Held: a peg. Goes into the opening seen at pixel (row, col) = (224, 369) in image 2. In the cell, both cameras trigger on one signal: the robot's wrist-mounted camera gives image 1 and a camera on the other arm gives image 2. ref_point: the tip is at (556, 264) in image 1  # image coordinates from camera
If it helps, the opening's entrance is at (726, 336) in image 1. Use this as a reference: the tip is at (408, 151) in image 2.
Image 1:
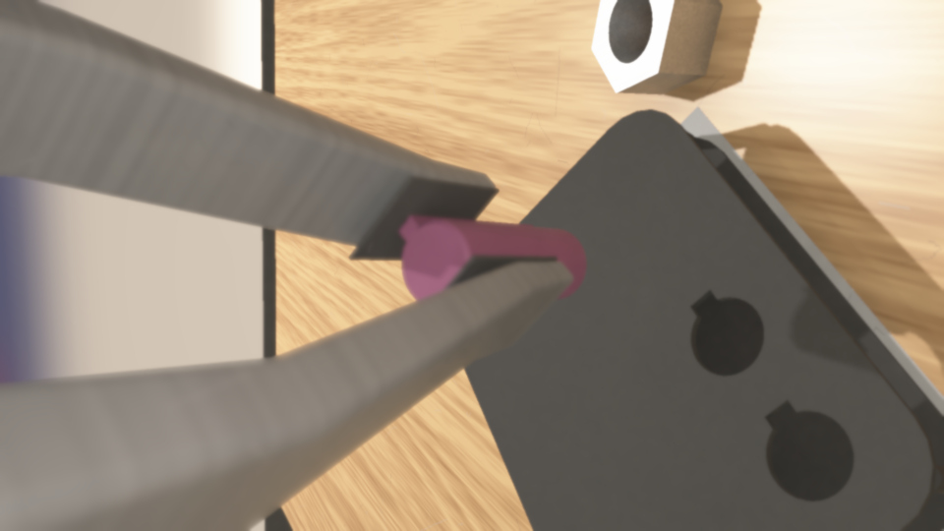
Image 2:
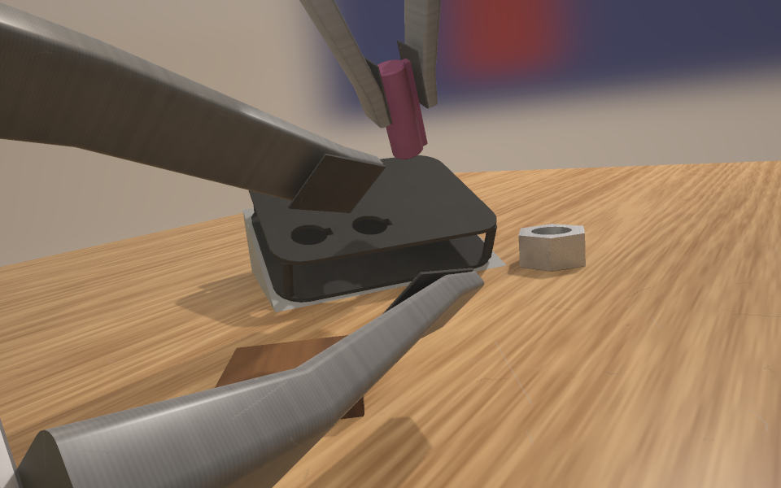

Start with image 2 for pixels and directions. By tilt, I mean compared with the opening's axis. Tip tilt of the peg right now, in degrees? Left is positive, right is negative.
-16°
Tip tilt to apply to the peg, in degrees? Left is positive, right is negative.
+16°
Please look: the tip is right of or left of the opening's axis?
right
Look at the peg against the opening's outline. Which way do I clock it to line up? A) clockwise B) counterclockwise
A
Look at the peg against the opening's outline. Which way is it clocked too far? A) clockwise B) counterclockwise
B
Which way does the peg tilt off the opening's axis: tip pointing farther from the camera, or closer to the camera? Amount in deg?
7° farther
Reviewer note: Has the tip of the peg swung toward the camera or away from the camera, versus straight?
The tip has swung 7° away from the camera.
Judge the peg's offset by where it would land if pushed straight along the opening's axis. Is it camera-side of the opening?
No.
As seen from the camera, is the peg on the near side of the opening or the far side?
far
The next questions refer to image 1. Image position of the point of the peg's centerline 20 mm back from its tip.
(506, 264)
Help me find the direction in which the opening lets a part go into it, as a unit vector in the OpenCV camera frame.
[0.70, 0.22, 0.68]
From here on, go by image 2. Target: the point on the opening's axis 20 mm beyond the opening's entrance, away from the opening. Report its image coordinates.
(371, 189)
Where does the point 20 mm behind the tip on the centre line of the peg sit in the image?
(399, 115)
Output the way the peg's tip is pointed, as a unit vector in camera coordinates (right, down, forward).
[0.22, 0.75, 0.63]
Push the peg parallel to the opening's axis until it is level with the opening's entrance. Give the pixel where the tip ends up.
(403, 206)
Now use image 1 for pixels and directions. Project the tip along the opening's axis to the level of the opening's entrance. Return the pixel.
(637, 293)
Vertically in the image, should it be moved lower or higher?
Lower
